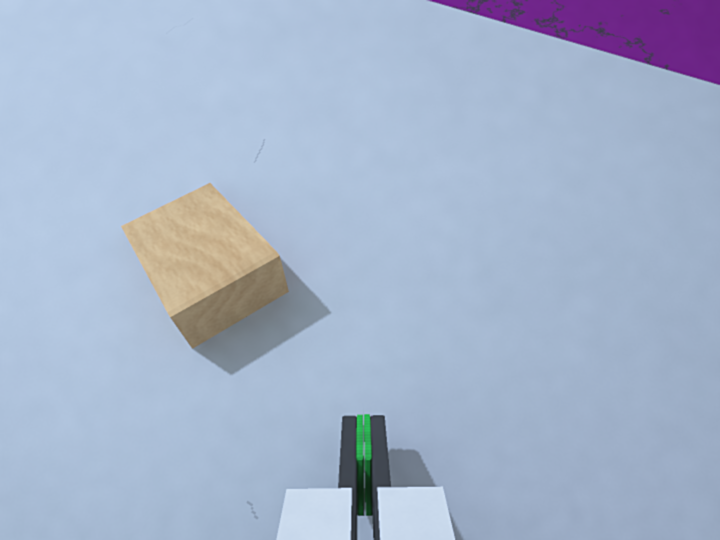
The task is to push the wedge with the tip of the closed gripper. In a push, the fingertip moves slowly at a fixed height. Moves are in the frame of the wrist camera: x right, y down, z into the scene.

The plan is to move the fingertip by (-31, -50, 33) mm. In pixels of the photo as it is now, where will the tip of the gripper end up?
(271, 261)

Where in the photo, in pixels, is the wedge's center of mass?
(206, 262)

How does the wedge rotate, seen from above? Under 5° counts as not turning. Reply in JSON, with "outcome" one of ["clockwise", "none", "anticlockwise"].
{"outcome": "anticlockwise"}

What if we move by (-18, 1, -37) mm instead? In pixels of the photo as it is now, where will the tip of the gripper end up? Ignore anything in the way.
(280, 503)
